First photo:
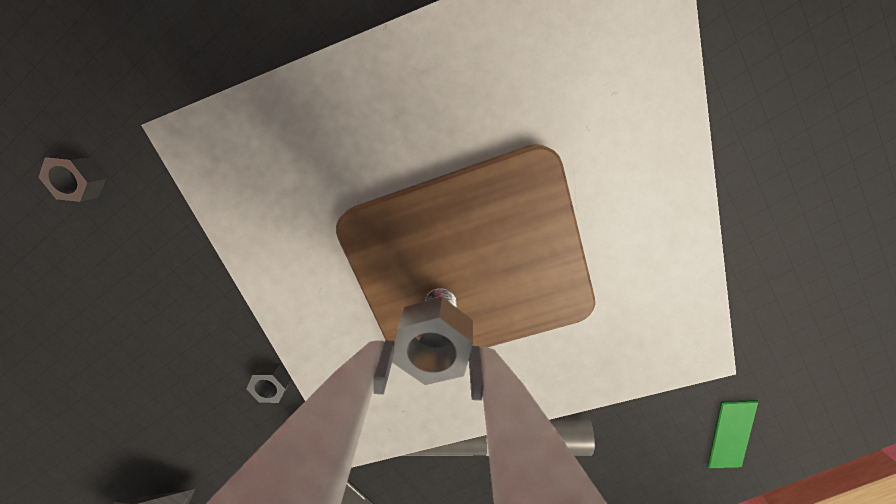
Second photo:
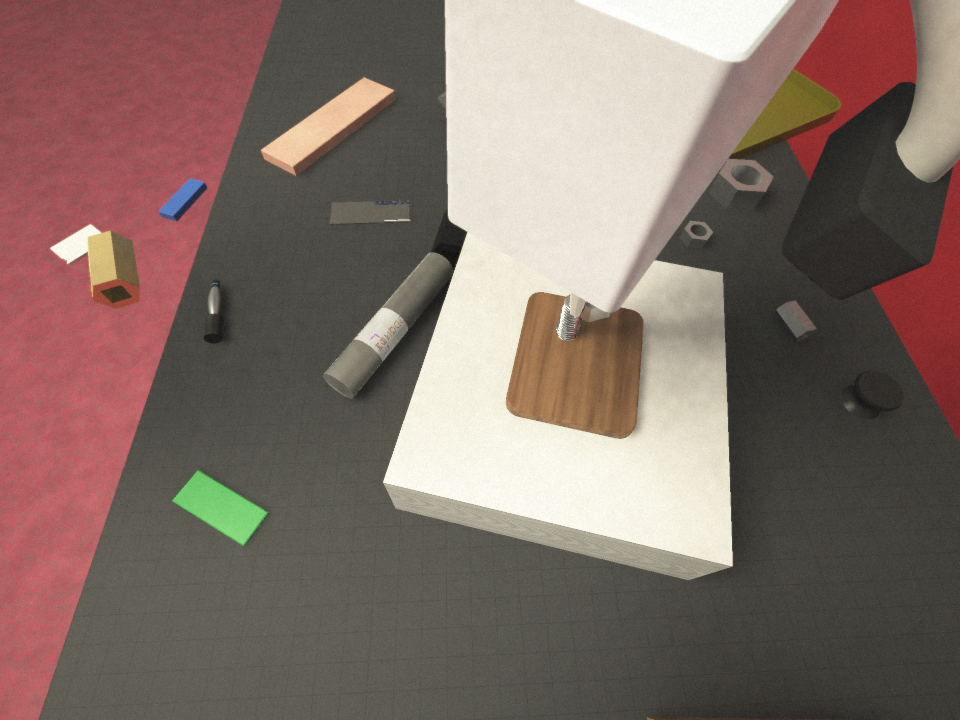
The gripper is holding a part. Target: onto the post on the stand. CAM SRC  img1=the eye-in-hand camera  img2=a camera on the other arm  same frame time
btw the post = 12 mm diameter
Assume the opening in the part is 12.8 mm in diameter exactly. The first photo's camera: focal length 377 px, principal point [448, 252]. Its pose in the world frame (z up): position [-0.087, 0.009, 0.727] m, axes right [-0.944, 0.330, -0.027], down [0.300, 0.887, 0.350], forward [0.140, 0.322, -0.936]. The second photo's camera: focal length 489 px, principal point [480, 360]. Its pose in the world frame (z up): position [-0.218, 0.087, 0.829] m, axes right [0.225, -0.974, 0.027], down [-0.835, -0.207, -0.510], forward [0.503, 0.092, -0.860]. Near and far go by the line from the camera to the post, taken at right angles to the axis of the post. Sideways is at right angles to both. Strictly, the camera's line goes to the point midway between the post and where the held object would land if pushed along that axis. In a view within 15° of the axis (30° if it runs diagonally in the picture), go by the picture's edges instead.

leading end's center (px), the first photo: [435, 329]
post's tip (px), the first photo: [436, 346]
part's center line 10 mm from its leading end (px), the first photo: [431, 352]
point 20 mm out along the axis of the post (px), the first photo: [431, 394]
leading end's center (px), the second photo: [590, 305]
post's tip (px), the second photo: [576, 302]
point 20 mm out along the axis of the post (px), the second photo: [584, 275]
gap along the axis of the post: 2.3 mm
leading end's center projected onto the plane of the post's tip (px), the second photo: [589, 308]
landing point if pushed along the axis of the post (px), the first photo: [435, 324]
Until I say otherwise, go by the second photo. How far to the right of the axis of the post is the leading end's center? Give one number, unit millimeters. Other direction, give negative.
7.1
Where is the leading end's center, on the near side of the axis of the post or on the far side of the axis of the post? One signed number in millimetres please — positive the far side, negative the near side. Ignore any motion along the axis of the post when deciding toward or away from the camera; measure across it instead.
-1.3
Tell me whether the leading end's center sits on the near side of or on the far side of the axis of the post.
near side
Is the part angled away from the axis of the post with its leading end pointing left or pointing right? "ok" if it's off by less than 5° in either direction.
ok
